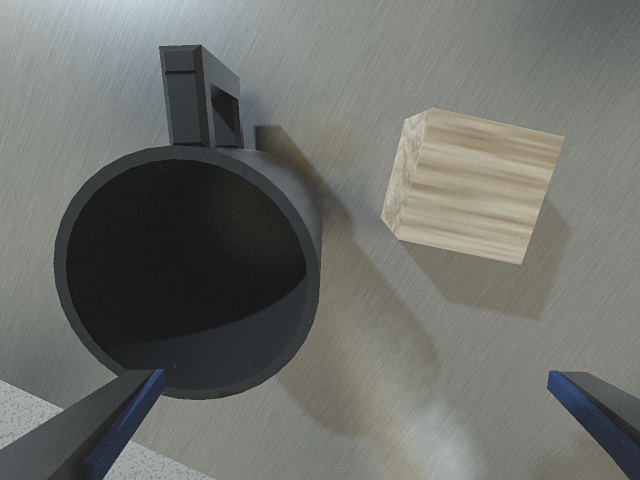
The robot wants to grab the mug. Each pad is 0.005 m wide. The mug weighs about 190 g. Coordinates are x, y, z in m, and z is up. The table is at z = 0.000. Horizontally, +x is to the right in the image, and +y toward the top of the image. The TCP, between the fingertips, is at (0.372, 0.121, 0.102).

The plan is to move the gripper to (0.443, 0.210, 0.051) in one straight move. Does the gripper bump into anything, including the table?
Yes
